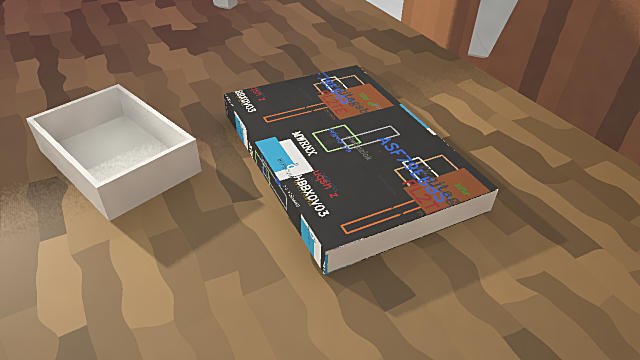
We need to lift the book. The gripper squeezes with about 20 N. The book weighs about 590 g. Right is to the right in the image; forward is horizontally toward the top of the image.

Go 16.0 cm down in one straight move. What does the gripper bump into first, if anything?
Nothing
